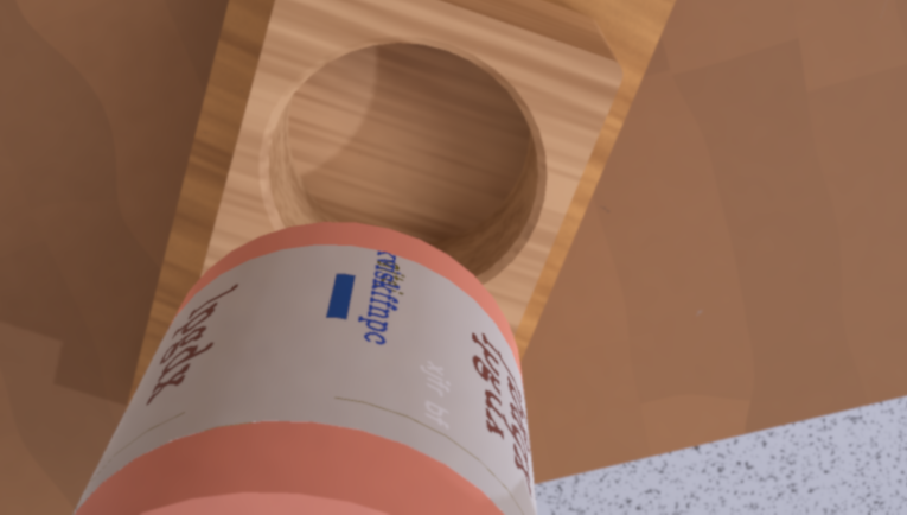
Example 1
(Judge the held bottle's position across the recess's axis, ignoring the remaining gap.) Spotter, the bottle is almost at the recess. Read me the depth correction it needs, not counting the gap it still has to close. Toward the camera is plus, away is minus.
+11.9 mm

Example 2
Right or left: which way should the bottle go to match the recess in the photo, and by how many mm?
Right, 5.3 mm
